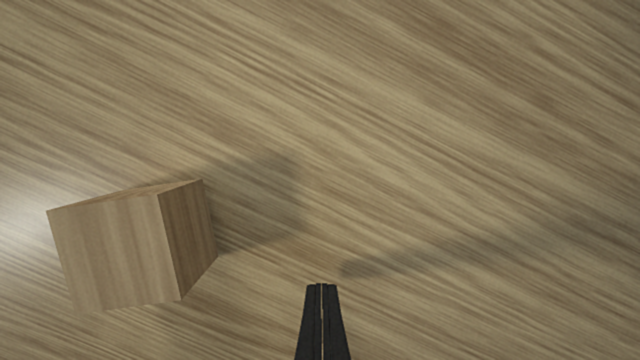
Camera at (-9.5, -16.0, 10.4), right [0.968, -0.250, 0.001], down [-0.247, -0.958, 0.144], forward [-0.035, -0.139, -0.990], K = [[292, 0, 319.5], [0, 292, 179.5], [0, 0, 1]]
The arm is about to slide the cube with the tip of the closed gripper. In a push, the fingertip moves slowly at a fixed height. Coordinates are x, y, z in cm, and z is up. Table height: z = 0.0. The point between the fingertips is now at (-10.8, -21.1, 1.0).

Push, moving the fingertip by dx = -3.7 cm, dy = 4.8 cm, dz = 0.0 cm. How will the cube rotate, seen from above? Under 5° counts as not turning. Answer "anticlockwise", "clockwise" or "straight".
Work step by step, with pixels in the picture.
The push goes from (321, 291) to (177, 185).
In the picture, it goes mostly left.
The center of mass is at (147, 237). Projected to the push's height, it's at (155, 232).
The push's line passes above the center of mass.
Pushing left, above the center of mass, turns it counterclockwise.
Answer: anticlockwise

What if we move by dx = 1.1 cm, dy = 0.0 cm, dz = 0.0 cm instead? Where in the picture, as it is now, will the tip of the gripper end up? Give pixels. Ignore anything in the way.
(351, 284)

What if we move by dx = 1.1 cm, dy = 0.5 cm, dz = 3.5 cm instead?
(363, 339)
